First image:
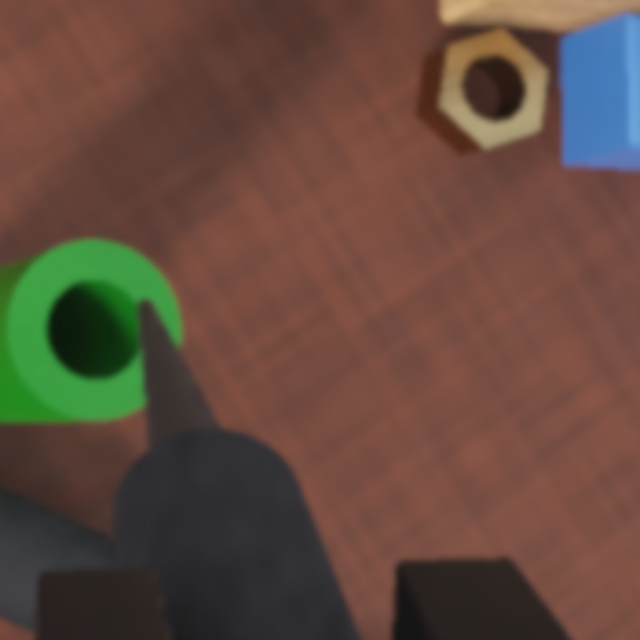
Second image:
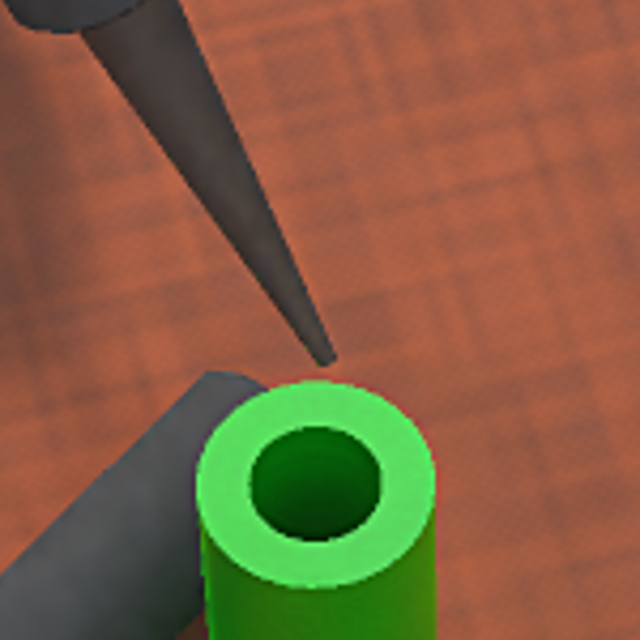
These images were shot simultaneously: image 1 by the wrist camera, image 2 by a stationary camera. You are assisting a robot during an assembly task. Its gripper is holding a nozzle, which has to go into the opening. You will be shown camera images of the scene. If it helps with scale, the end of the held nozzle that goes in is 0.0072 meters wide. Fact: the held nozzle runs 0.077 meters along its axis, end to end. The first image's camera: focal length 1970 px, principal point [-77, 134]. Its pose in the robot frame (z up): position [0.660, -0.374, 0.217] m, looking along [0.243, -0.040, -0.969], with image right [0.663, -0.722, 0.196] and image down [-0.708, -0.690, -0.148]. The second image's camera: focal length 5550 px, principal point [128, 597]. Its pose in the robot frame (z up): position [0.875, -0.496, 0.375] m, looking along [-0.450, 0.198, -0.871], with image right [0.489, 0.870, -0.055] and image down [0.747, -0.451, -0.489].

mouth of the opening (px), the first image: [94, 329]
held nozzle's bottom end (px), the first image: [145, 305]
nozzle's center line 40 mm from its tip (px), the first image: [217, 548]
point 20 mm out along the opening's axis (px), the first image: [163, 317]
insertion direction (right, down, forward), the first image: [-0.20, 0.15, 0.97]
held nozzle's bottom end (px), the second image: [327, 359]
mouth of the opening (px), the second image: [315, 483]
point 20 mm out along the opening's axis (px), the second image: [307, 331]
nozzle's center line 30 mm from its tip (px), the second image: [136, 28]
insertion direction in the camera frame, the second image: [0.06, 0.49, 0.87]
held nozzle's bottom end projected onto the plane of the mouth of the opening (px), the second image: [332, 483]
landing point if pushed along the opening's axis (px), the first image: [91, 317]
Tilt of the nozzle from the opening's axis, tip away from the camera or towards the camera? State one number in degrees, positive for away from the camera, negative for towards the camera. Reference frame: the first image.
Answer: 16
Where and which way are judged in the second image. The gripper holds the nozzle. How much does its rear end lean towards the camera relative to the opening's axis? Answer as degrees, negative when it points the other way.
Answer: -19
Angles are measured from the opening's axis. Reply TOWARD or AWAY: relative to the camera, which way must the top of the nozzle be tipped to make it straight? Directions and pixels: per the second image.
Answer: TOWARD
